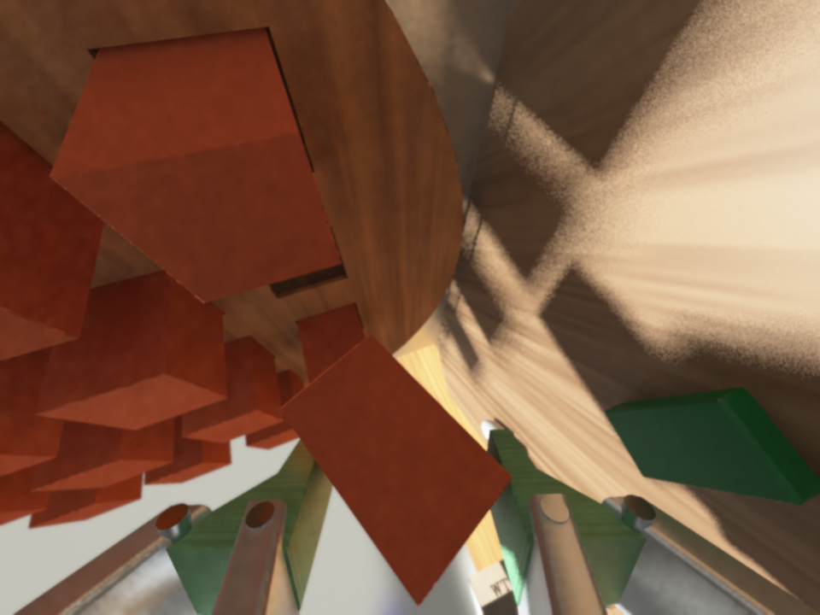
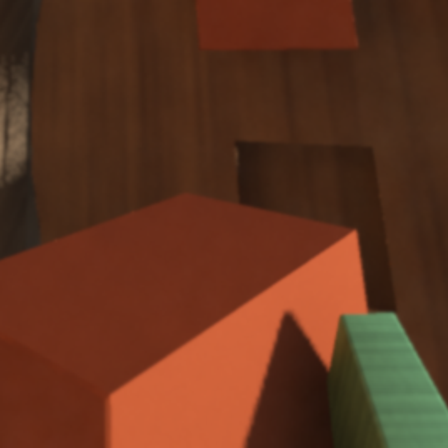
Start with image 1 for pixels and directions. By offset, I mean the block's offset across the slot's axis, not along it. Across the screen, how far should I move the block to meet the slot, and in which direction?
2.6 mm to the left

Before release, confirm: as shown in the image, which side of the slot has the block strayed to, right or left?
Right

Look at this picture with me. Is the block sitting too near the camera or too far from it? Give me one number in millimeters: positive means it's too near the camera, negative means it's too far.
+0.7 mm

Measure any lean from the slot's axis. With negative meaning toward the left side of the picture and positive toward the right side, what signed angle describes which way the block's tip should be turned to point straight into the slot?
+23°

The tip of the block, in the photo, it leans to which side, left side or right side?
left

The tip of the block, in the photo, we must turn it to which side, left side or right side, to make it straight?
right

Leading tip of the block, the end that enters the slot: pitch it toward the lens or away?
Toward the lens

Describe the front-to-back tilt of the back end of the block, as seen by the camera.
Leaning toward the camera

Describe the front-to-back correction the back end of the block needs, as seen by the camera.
Leaning away from the camera
